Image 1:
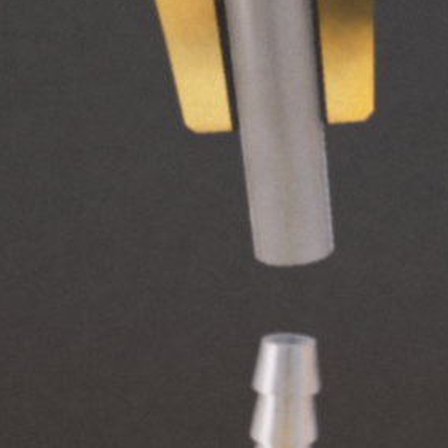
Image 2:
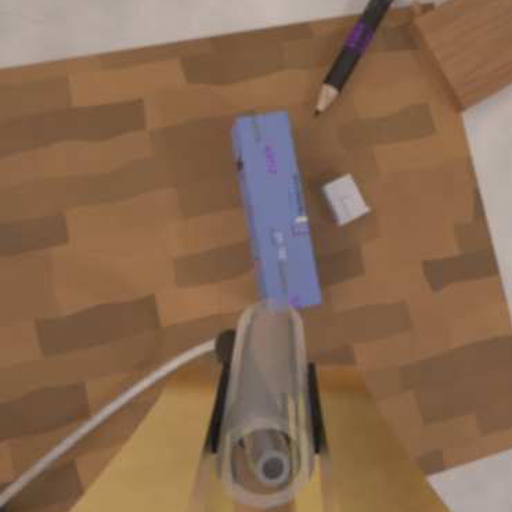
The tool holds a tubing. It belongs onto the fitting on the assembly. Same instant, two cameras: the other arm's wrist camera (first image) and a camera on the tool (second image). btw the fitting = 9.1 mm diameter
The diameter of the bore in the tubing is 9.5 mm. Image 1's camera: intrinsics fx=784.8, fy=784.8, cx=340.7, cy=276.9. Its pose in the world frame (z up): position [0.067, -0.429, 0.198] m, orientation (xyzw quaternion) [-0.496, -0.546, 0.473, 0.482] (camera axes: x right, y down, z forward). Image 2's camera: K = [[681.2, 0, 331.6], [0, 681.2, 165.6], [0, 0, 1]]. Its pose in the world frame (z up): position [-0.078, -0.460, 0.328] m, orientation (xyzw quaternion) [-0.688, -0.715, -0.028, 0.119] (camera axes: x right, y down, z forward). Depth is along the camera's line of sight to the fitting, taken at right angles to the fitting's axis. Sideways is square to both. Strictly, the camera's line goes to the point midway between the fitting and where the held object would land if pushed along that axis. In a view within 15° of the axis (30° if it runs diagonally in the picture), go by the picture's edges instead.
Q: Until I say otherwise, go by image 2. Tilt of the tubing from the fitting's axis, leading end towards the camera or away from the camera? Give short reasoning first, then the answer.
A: Leading end at (270, 329)
30 mm back along its center line: (267, 401)
If it were straight, that would be at (294, 363)
The difference has a component of 23.5 px away from the camera
At about 6.36 px/mm, that's 23.5 / 6.36 = 3.7 mm
Its tail end leans asin(3.7 / 30) = 7° that way, so its leading end points towards the camera
Final answer: Towards
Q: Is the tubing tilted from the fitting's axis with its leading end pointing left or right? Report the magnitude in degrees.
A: 12° right
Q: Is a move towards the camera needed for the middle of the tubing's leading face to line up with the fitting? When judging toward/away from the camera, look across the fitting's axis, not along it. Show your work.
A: Image 2: leading end at (270, 329), fitting at (273, 468)
Image 1: leading end at (294, 252), fitting at (288, 340)
Let g be the gap along the axis, d the offset away from image 2's camera, and s the offset to the right in image 2
s ≈ 11.0 mm
In image 2 it looks -23.8 mm out along the axis: 0.37 g + 0.93 d - 0.09 s = -23.8
In image 1 it looks 14.6 mm out along the axis: 0.97 g - 0.22 d + 0.08 s = 14.6
Solving: g = 7.9 mm, d = -27.7 mm
Final answer: No
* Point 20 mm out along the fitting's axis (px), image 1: (296, 187)
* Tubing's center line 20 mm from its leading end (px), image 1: (282, 133)
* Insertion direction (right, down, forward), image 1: [-0.06, 0.99, 0.15]
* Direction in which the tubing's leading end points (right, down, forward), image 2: [-0.08, -0.14, 0.99]
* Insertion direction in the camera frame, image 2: [-0.21, 0.06, 0.98]
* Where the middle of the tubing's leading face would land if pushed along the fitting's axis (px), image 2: (265, 323)
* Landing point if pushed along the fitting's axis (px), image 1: (292, 298)
